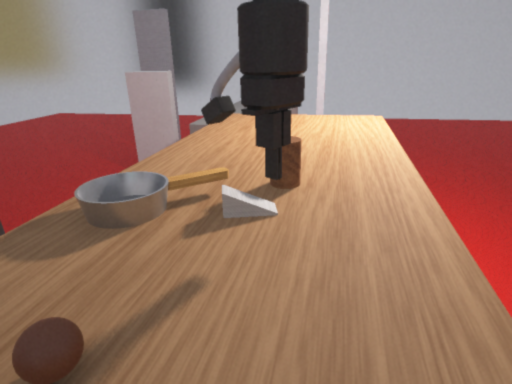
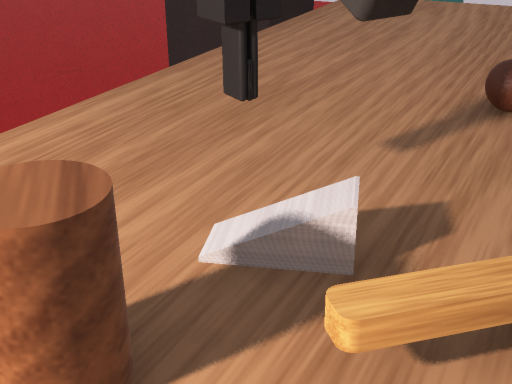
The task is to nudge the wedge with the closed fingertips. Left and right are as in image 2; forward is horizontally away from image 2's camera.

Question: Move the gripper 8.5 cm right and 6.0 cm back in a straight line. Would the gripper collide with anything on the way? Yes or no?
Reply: No
